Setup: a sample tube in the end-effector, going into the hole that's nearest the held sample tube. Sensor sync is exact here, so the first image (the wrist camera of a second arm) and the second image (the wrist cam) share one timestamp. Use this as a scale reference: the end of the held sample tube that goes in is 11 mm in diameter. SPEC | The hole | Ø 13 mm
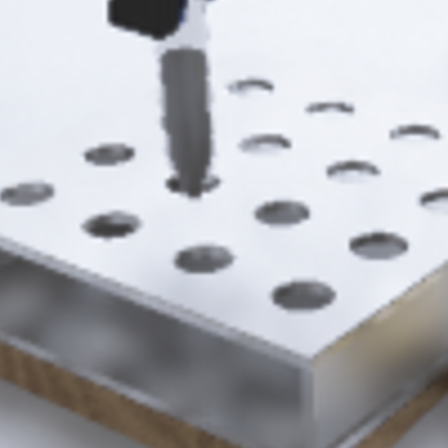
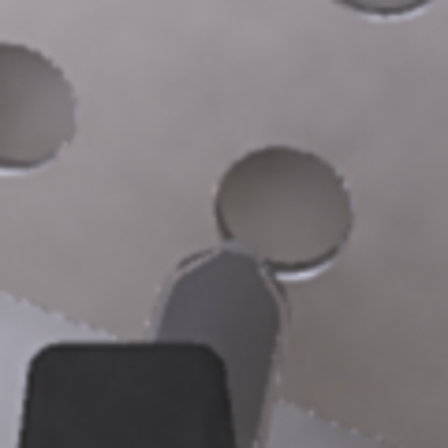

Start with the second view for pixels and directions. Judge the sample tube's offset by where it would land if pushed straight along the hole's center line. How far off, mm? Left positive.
2.8 mm

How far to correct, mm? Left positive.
-2.8 mm

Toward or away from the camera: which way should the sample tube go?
Away from the camera

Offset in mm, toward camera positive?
1.7 mm
